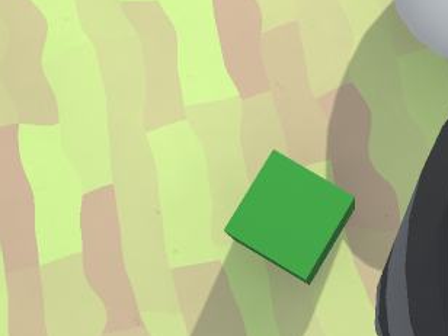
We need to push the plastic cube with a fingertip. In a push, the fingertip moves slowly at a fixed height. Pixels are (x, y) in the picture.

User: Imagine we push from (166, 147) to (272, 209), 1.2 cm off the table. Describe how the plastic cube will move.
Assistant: It slides along with almost no turn.
